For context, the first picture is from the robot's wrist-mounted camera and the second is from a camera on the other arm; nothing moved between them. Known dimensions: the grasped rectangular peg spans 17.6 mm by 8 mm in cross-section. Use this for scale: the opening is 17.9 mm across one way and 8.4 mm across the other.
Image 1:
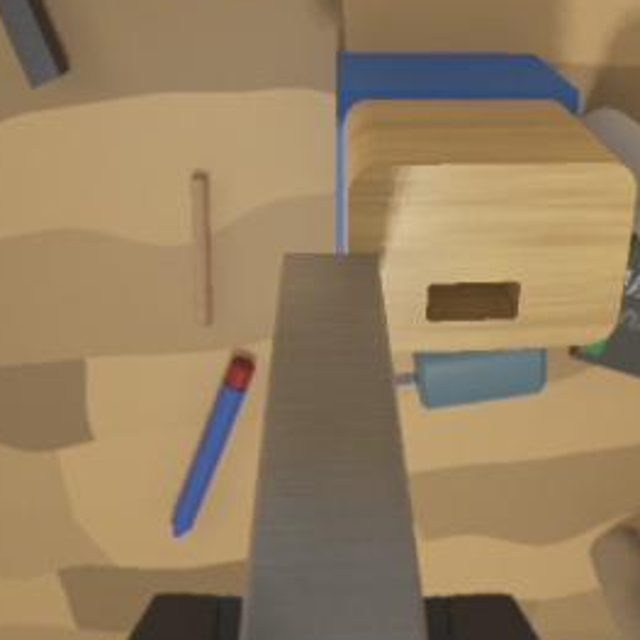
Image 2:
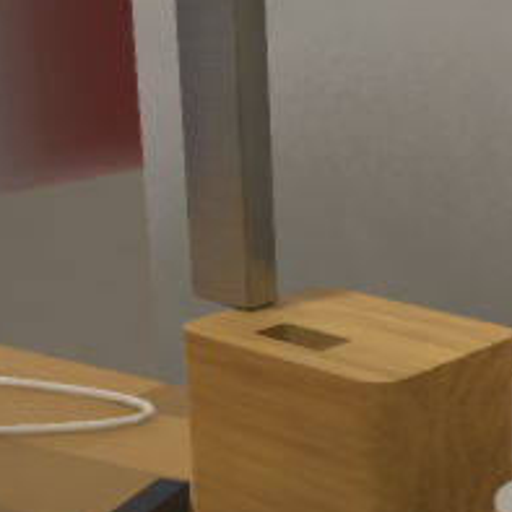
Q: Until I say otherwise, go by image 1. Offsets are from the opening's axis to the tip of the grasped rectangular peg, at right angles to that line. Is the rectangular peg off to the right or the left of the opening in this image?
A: The left
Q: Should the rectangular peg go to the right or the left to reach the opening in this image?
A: The right
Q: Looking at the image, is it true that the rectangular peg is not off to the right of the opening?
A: Yes
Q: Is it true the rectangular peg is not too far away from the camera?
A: Yes
